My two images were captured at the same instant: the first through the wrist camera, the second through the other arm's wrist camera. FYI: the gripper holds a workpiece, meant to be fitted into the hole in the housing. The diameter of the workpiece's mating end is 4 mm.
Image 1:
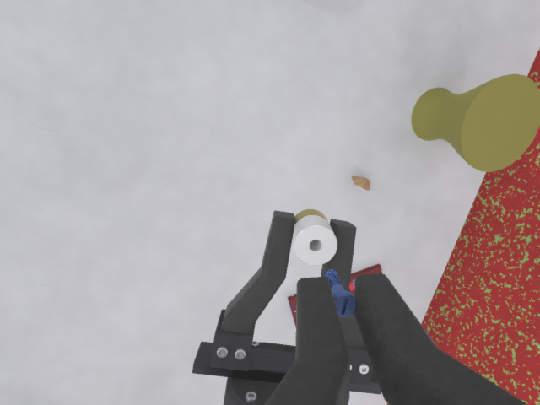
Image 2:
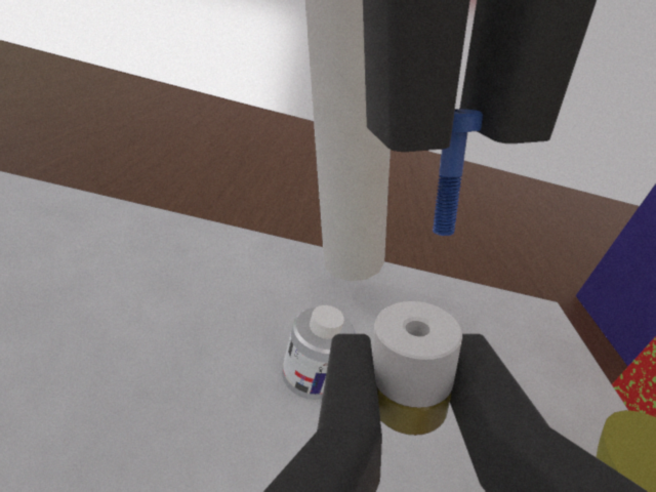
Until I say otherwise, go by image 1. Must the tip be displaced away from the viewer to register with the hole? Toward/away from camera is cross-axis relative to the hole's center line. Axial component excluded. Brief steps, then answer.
Image 1: tip at (330, 274), hole at (315, 246)
Image 2: tip at (443, 231), hole at (418, 326)
Let g be the gap along the axis, d the offset away from image 1's camera, and s the offset to the right in image 1
s ≈ 2.0 mm
In image 1 it looks 10.8 mm out along the axis: 0.42 g + 0.91 d - 0.02 s = 10.8
In image 2 it looks 17.5 mm out along the axis: 0.77 g - 0.47 d + 0.43 s = 17.5
Solving: g = 22.5 mm, d = 1.5 mm
Answer: No

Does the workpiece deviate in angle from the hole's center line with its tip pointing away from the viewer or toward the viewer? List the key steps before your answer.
Tip at (330, 274)
20 mm back along its center line: (343, 304)
If it were straight, that would be at (342, 308)
The difference has a component of 2.8 px toward the viewer
At about 2.97 px/mm, that's 2.8 / 2.97 = 0.9 mm
Its tail end leans asin(0.9 / 20) = 3° that way, so its tip points away from the viewer
Answer: Away

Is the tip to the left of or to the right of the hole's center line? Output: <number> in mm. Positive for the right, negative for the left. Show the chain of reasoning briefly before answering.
Tip at (330, 274), hole at (315, 246)
Gap along the axis ≈ 22.5 mm
Pushed straight in, it lands at (321, 247)
Its miss has a component of 4.8 px to the right
Scale that way ≈ 2.4 px/mm
Offset = 4.8 / 2.4 = 2.0 mm
Answer: 2.0

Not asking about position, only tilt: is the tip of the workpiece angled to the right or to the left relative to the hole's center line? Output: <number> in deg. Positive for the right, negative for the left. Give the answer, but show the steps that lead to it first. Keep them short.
Tip at (330, 274)
20 mm back along its center line: (343, 304)
If it were straight, that would be at (342, 308)
The difference has a component of 1.8 px to the right
At about 3.45 px/mm, that's 1.8 / 3.45 = 0.5 mm
Its tail end leans asin(0.5 / 20) = 1° that way, so its tip points to the left
Answer: -1
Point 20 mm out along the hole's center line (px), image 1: (323, 269)
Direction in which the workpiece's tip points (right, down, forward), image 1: [-0.04, -0.22, 0.97]
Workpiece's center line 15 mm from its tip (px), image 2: (453, 149)
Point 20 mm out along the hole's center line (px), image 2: (428, 242)
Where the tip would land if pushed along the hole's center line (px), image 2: (430, 327)

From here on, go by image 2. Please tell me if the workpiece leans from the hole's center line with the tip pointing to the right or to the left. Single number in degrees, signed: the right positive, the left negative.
1
